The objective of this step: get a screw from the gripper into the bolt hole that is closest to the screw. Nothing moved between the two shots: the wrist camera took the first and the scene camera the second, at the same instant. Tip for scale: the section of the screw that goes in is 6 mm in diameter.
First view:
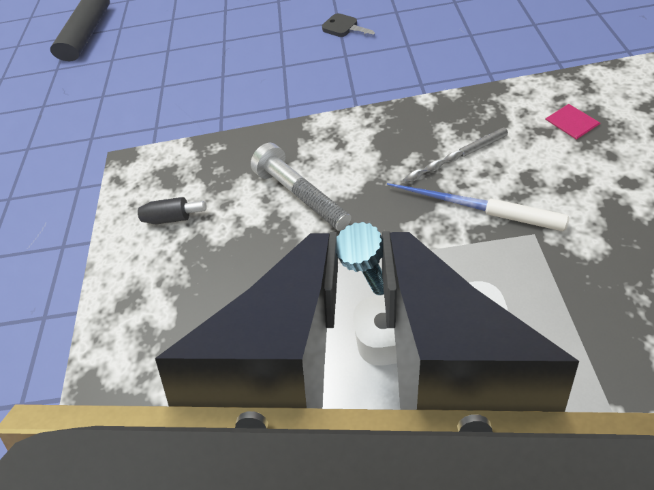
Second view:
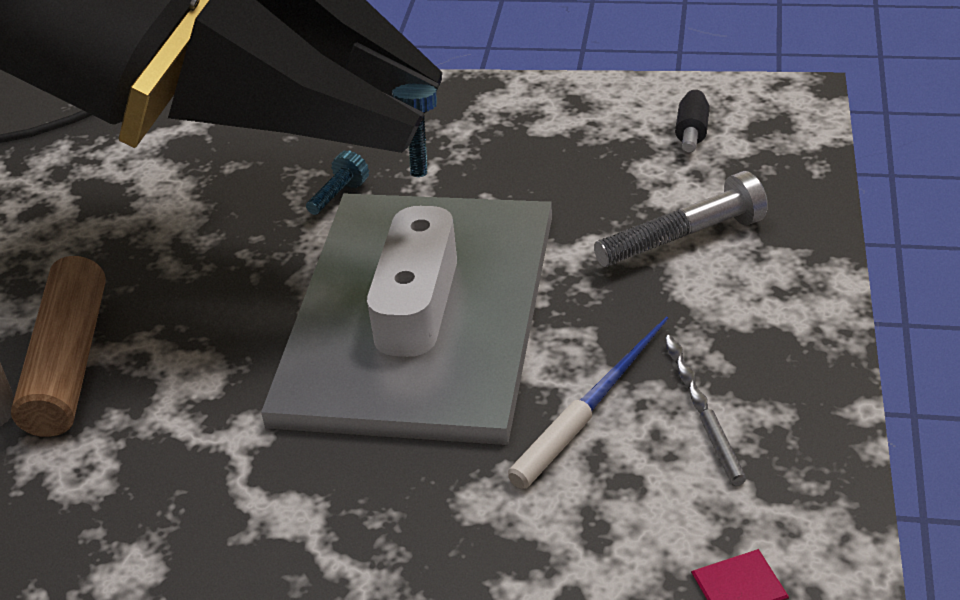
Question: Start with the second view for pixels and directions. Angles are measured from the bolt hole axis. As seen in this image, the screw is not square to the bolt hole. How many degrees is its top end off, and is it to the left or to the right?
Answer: 3.6 degrees, to the right
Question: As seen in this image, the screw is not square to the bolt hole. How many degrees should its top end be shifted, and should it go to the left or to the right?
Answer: 3.6 degrees, to the left
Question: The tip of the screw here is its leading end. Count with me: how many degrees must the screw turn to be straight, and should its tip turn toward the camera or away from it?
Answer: 11.5 degrees, away from the camera.
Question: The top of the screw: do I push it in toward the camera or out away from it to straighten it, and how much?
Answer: In toward the camera, 11.5 degrees
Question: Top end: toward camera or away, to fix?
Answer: toward
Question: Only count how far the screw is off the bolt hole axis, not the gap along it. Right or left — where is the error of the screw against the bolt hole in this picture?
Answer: Right
